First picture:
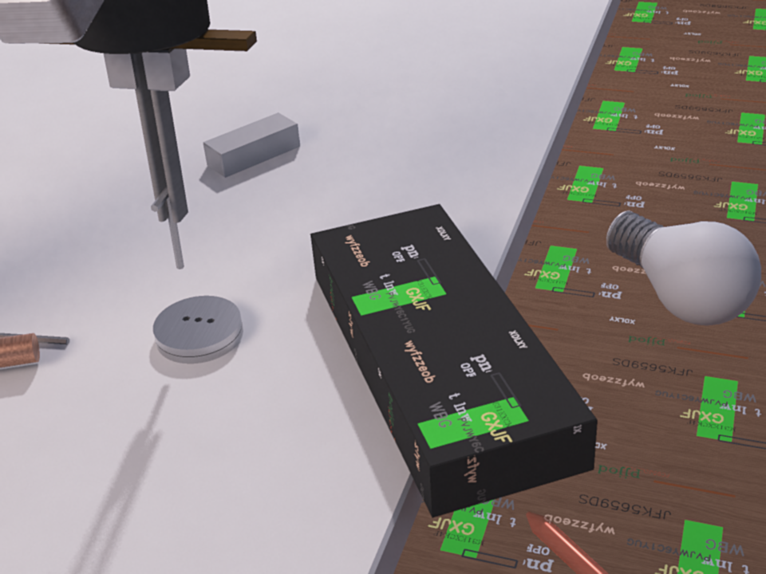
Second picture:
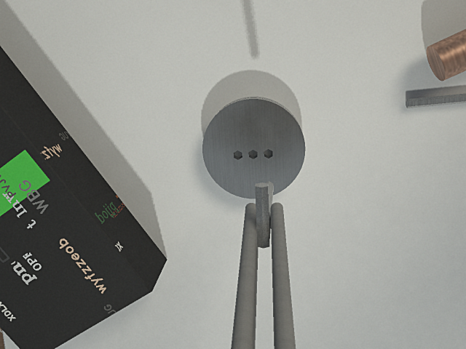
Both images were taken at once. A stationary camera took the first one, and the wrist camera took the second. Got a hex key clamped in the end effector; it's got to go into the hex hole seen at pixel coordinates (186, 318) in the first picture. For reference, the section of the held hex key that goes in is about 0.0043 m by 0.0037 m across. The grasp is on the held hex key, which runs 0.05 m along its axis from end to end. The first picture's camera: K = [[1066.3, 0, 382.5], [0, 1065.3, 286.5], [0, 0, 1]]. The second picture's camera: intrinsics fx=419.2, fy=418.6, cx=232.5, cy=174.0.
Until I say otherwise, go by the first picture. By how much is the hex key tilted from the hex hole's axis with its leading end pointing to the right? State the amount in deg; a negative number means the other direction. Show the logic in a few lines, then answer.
Leading end at (180, 267)
50 mm back along its center line: (167, 188)
If it were straight, that would be at (163, 188)
The difference has a component of 3.6 px to the right
At about 1.98 px/mm, that's 3.6 / 1.98 = 1.8 mm
Its back end leans asin(1.8 / 50) = 2° that way, so its leading end points to the left
Answer: -2
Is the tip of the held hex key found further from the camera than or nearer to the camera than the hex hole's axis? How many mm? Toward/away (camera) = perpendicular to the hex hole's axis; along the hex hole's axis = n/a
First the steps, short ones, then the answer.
The first picture: leading end at (180, 267), hex hole at (186, 318)
The second picture: leading end at (268, 185), hex hole at (268, 153)
Let g be the gap along the axis, d the offset away from the first picture's camera, and s the offset to the right in the first picture
s ≈ 2.8 mm
In the first picture it looks 27.6 mm out along the axis: 0.81 g + 0.59 d = 27.6
In the second picture it looks 13.0 mm out along the axis: 0.24 g + 0.84 d + 0.48 s = 13.0
Solving: g = 30.3 mm, d = 5.2 mm
Answer: further, 5.2 mm
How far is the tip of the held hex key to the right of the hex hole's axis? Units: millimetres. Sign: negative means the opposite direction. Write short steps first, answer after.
Leading end at (180, 267), hex hole at (186, 318)
Gap along the axis ≈ 30.6 mm
Pushed straight in, it lands at (190, 312)
Its miss has a component of 5.2 px to the right
Scale that way ≈ 1.83 px/mm
Offset = 5.2 / 1.83 = 2.8 mm
Answer: 2.8
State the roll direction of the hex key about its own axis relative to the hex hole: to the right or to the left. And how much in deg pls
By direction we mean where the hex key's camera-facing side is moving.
left, 1 degree
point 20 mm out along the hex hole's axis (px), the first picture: (179, 289)
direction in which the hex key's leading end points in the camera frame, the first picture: [0.03, 0.81, 0.59]
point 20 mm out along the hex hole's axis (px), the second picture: (268, 165)
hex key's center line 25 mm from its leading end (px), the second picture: (266, 209)
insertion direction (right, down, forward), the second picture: [0.08, -0.29, 0.95]
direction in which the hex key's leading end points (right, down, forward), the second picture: [0.11, -0.30, 0.95]
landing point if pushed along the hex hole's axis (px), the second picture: (268, 165)
